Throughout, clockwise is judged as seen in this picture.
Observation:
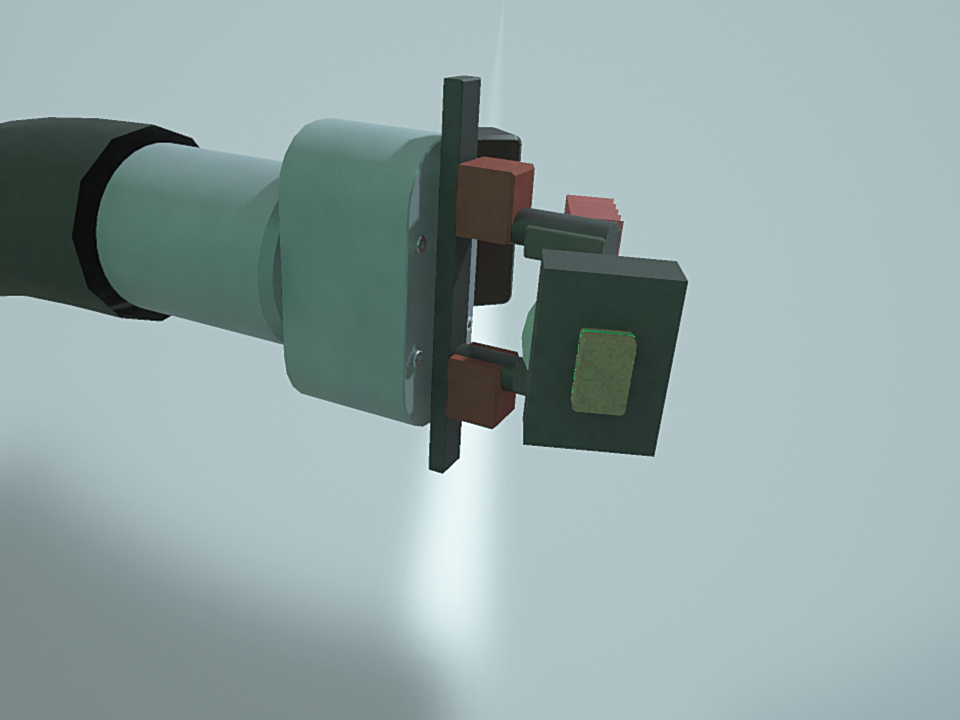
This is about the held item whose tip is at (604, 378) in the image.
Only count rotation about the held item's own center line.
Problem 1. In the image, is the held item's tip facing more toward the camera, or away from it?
Toward
